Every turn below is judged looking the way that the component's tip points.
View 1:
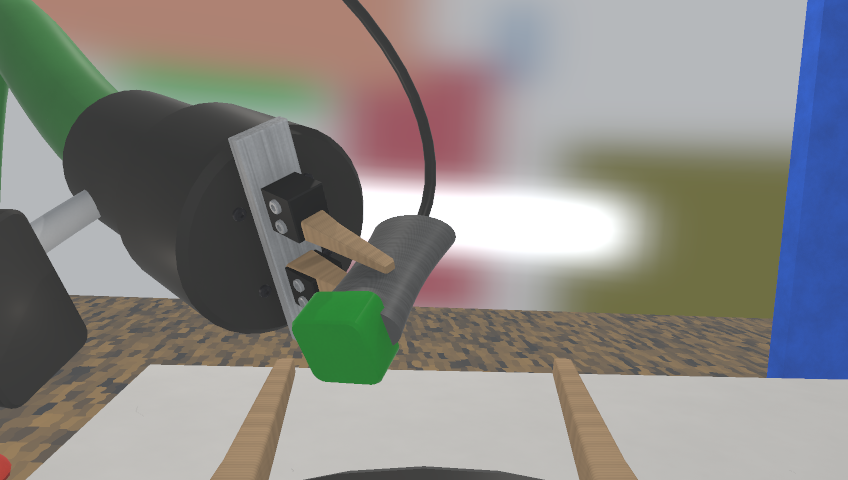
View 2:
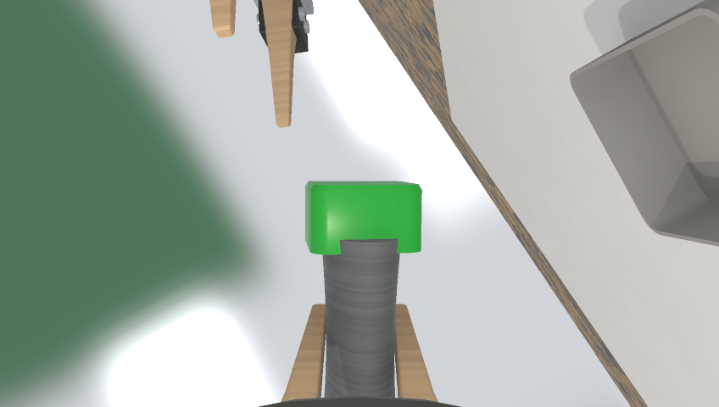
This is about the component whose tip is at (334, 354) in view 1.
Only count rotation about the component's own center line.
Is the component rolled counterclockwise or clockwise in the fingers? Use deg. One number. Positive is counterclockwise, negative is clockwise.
-9

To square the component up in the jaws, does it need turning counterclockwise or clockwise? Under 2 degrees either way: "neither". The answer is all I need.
counterclockwise
